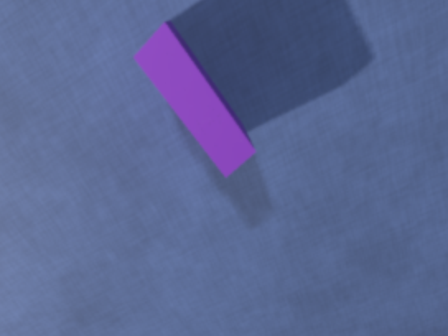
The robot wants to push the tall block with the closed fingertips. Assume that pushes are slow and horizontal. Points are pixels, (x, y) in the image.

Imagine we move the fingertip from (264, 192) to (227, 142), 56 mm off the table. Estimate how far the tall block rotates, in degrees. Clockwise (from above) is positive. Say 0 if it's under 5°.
0
